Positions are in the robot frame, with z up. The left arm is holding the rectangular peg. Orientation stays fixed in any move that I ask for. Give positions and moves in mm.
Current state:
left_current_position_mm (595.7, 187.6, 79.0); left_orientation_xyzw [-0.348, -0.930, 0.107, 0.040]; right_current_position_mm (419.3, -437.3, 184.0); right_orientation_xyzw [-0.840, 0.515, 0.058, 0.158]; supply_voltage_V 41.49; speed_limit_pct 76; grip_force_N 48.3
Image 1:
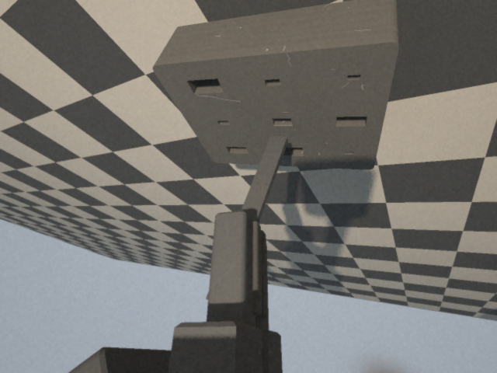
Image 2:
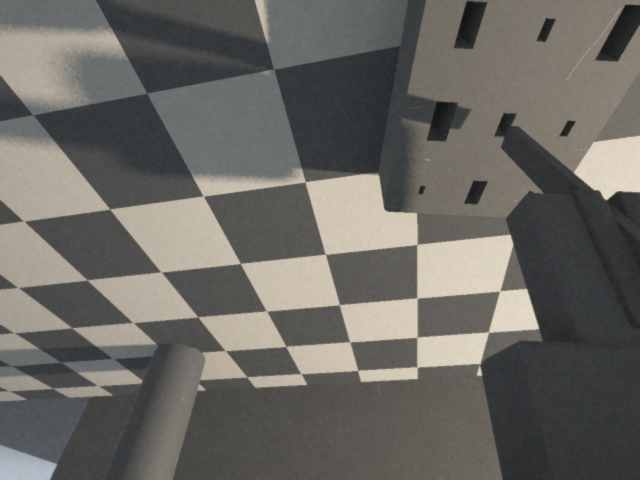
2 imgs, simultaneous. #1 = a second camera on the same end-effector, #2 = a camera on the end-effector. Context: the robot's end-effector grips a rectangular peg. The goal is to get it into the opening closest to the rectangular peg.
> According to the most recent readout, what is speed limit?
76%
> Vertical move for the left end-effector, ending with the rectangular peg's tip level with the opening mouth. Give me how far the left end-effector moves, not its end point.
(0.0, 0.0, -7.7)
